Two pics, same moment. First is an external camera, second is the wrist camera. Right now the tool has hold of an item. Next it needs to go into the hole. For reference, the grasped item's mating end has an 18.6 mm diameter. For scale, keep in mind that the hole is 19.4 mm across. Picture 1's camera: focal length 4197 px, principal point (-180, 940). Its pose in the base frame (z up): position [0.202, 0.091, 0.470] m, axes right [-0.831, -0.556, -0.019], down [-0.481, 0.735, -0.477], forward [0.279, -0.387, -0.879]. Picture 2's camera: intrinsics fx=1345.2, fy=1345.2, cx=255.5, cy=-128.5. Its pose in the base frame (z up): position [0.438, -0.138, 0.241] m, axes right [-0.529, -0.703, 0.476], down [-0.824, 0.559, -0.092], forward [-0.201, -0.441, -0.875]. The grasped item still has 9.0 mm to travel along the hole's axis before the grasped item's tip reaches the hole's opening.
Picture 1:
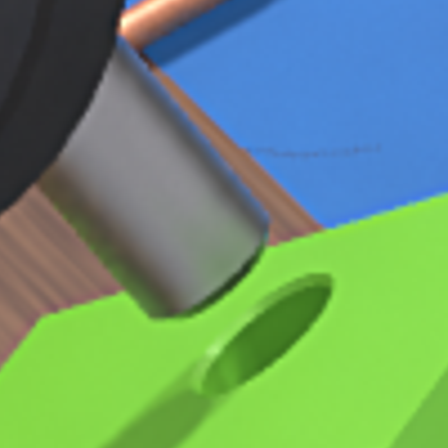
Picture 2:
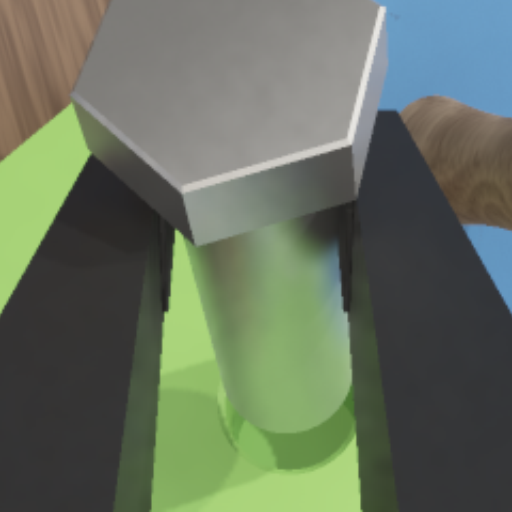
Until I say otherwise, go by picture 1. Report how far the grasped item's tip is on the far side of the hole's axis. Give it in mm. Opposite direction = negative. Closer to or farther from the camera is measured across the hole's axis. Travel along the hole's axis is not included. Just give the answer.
0.1
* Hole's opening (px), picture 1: (261, 335)
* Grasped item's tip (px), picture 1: (217, 277)
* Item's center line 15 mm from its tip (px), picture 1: (139, 183)
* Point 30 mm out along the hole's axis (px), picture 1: (105, 147)
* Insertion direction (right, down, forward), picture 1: [0.64, 0.68, 0.36]
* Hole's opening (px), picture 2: (290, 398)
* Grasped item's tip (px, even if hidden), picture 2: (288, 372)
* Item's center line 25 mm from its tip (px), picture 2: (273, 290)
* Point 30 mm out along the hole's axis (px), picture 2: (273, 305)
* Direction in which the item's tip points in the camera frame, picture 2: [0.09, 0.69, 0.72]
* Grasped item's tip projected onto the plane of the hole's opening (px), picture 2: (292, 397)
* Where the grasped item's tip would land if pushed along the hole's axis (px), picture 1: (263, 333)
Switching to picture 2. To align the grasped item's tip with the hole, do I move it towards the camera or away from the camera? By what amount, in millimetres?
0.1 mm towards
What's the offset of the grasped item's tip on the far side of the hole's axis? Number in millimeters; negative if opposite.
0.1
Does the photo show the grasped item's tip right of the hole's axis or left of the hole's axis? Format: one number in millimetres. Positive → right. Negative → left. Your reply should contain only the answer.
0.4
